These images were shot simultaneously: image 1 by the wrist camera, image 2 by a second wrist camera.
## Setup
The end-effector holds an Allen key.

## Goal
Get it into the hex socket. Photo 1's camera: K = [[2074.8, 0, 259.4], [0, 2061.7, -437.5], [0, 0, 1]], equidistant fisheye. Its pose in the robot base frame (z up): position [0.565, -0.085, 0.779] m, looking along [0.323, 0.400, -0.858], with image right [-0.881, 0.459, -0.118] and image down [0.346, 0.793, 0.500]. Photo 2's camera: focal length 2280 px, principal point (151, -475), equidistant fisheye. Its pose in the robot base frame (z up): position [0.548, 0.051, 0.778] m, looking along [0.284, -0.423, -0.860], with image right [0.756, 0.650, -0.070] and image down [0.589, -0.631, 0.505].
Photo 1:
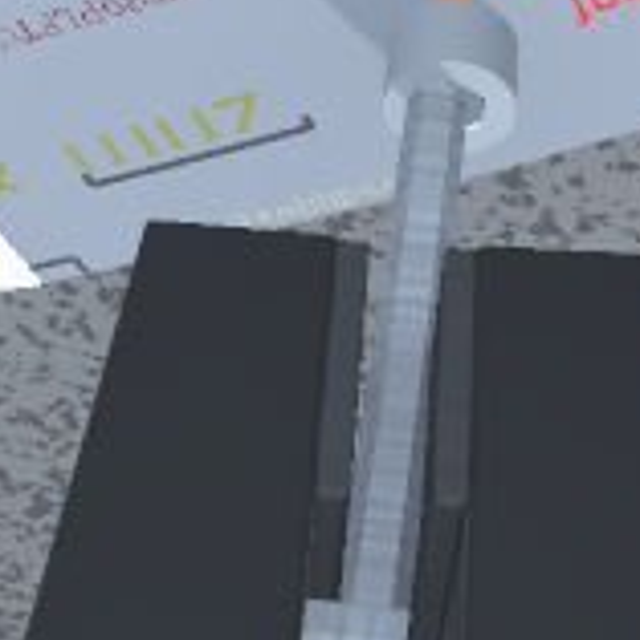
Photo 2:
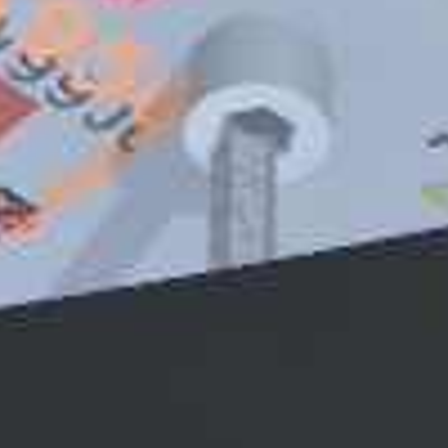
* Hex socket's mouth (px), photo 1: (449, 108)
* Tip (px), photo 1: (438, 98)
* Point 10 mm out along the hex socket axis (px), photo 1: (439, 243)
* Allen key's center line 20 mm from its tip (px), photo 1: (401, 389)
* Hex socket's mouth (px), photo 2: (257, 135)
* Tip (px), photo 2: (243, 151)
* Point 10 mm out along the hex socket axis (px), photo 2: (249, 284)
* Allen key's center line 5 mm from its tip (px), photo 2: (242, 225)
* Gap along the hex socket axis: 0.2 mm
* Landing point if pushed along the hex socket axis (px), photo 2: (244, 148)
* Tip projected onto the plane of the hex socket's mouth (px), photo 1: (438, 96)
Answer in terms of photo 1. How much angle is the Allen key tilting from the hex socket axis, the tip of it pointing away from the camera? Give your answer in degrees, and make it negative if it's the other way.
-1.1
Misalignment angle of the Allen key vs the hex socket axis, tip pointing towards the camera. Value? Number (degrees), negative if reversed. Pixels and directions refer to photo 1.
+1.1
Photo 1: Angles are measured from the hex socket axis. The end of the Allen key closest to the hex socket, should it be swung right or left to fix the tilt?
It should be swung left.
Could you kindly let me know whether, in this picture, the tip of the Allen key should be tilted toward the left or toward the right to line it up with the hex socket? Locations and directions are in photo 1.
The tip should be tilted toward the left.
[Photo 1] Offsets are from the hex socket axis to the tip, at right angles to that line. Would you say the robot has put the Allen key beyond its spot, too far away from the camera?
No
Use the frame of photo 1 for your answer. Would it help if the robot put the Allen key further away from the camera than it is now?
Yes
